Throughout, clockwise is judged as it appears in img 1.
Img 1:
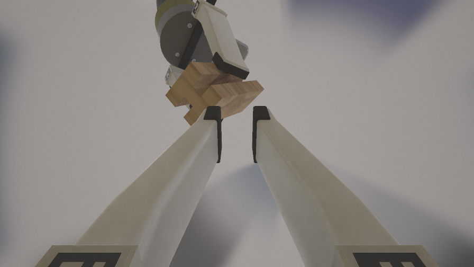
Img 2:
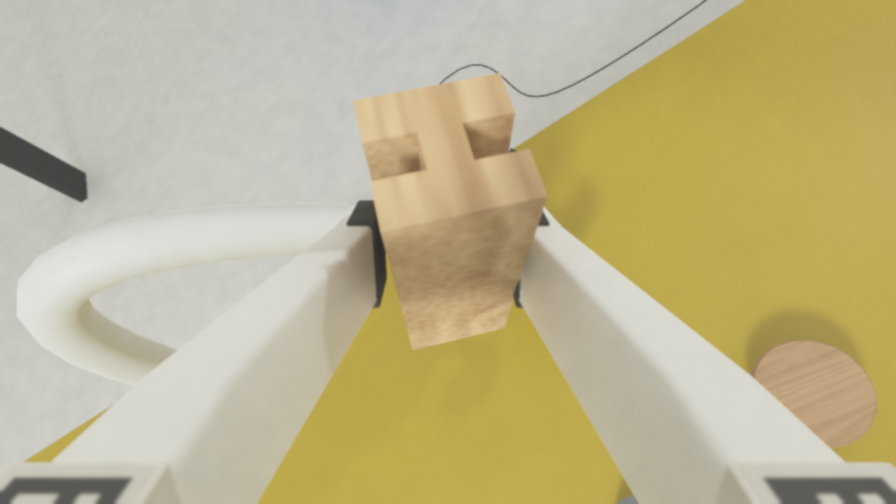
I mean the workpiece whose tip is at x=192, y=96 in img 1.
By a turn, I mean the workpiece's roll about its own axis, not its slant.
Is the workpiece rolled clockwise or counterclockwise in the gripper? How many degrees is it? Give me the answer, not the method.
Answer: 14° clockwise
